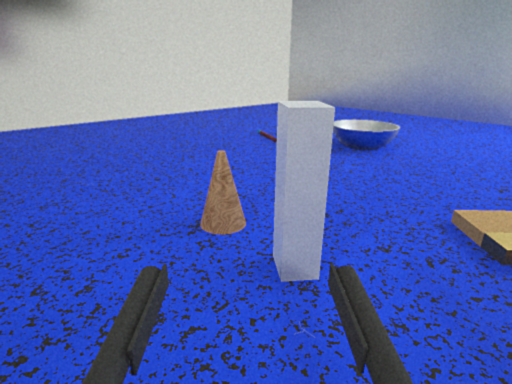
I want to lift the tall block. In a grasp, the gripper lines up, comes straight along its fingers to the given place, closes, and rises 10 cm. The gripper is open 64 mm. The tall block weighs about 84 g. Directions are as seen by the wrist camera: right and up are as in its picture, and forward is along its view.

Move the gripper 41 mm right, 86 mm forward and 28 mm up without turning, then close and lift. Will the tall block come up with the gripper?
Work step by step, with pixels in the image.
Open fingertips: (264, 199) and (361, 199)
Their height above the table: 52 mm
Way in: clear.
The fingers overlap it by 18 mm from their tips.
Width at the pads: 27 mm
Once gripped, the pads press on it head-on.
Weight: about 84 g
Center of mass: (299, 193)
The pads can hold that.
Answer: Yes.

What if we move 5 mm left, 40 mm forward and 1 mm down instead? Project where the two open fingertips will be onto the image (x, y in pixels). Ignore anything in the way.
(177, 257) and (301, 257)

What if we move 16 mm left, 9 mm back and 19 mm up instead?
(119, 230) and (292, 230)
